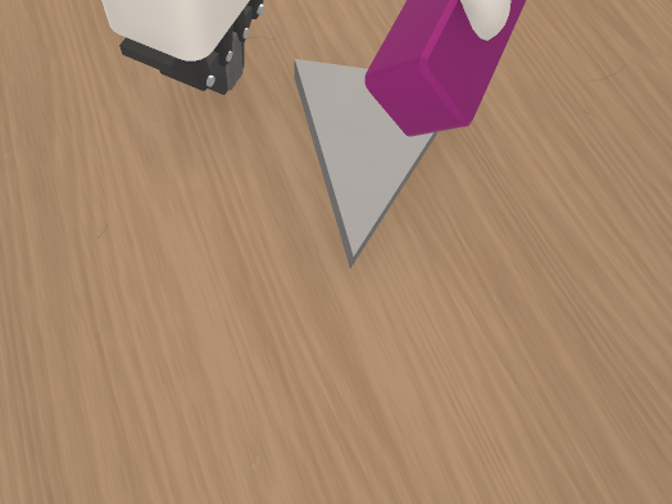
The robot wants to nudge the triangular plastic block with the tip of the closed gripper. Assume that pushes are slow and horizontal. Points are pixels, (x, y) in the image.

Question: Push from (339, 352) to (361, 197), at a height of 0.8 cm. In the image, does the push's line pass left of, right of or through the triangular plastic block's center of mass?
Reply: Through it

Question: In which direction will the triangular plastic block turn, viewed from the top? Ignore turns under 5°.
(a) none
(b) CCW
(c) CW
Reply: a
